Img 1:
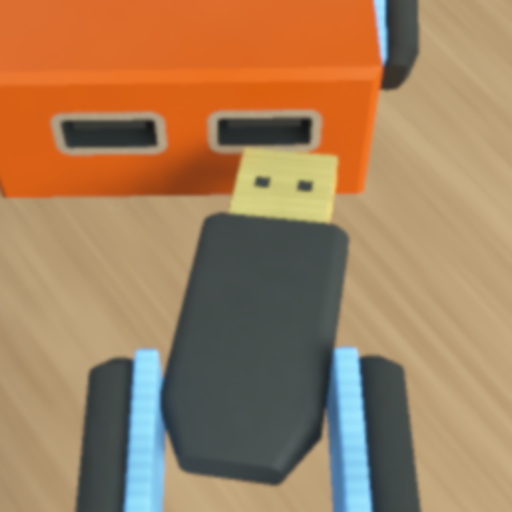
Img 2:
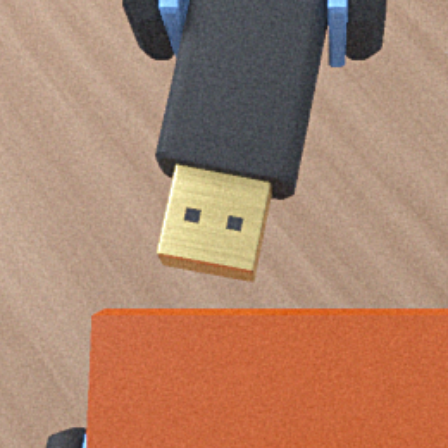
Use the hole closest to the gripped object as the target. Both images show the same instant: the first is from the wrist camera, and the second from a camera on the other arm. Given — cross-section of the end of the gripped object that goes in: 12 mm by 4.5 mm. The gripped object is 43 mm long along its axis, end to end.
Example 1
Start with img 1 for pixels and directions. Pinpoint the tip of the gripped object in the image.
(290, 163)
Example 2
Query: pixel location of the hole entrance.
(264, 131)
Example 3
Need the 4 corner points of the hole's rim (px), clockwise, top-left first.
(216, 118), (313, 116), (310, 145), (217, 146)
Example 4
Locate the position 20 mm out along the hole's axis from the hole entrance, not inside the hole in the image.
(267, 250)
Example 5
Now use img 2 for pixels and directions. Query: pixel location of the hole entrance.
(232, 327)
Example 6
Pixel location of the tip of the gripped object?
(206, 269)
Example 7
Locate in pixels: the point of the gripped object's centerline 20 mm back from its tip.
(237, 121)
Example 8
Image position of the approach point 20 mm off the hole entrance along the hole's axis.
(234, 176)
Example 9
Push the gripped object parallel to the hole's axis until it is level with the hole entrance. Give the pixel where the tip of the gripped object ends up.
(205, 324)
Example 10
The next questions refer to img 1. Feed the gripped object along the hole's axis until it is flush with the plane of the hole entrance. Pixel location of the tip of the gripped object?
(288, 123)
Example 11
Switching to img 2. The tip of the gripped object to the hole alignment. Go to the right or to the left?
right
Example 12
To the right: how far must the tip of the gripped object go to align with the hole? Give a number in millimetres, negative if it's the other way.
+3
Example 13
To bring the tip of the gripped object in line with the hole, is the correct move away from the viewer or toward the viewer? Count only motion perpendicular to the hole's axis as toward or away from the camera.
away
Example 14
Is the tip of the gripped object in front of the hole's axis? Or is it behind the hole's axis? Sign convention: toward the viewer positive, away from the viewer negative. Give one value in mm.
+1
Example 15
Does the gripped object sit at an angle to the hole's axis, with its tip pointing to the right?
no
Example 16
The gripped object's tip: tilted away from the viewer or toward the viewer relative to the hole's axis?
away
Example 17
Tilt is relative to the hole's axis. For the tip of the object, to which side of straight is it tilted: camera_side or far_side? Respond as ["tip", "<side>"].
["tip", "far_side"]
